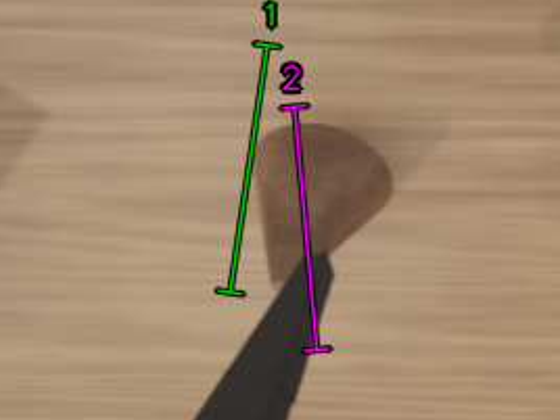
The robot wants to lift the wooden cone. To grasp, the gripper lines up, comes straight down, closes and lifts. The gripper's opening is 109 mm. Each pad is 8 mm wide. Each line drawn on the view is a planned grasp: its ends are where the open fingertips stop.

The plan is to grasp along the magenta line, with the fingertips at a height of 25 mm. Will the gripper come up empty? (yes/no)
no
